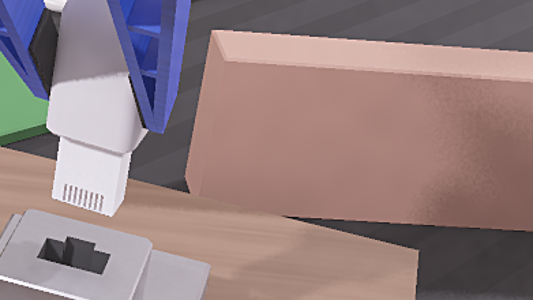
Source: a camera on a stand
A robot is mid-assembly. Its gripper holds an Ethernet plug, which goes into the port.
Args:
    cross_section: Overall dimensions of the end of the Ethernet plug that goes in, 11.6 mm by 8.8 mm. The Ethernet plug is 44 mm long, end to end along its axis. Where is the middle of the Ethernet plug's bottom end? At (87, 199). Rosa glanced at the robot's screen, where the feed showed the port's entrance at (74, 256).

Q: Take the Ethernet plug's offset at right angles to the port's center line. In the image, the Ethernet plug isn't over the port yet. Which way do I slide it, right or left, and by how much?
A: Left, 0.9 mm
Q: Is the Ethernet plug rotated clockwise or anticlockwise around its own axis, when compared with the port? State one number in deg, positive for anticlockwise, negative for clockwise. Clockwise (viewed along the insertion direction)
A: -6
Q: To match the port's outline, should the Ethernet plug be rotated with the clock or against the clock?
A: against
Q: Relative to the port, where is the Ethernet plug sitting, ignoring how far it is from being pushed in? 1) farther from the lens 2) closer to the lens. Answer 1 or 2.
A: 1
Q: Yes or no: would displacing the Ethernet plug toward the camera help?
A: Yes
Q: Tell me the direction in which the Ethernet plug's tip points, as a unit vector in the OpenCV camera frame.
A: [-0.10, 0.90, 0.41]
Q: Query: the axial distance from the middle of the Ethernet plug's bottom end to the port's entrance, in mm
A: 8.7 mm
